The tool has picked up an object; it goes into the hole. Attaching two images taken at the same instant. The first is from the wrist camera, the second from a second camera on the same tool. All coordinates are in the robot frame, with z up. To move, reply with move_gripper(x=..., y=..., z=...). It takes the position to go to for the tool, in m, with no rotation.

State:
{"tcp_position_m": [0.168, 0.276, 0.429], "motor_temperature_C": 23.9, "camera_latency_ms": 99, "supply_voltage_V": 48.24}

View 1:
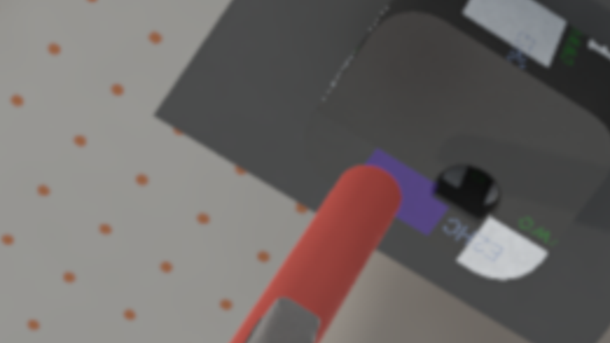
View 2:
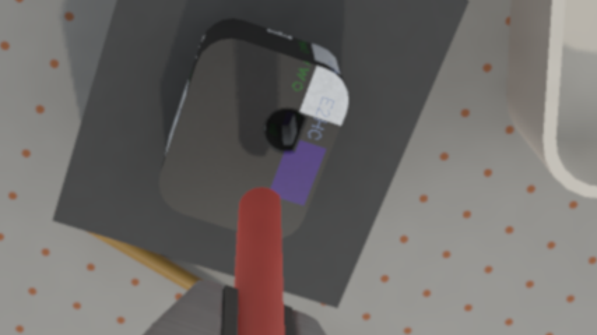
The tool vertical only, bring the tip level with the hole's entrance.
move_gripper(x=0.168, y=0.276, z=0.418)
